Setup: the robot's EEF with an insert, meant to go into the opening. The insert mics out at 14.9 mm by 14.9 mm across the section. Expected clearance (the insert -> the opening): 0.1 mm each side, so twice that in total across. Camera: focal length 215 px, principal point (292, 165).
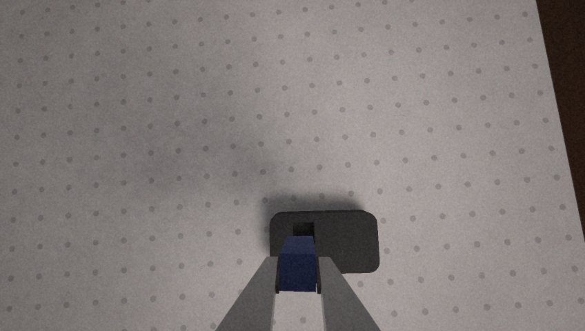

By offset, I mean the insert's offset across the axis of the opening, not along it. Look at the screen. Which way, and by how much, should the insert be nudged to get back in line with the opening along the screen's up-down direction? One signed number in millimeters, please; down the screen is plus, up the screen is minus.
-2.3 mm

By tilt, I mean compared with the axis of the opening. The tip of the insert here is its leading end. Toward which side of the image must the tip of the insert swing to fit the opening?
Left

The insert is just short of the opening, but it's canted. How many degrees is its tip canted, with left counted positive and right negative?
-2.3°

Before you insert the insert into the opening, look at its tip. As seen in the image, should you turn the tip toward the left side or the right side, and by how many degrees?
The left side, 2.3 degrees

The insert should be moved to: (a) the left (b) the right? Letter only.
b

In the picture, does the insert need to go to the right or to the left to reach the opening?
It needs to go to the right.
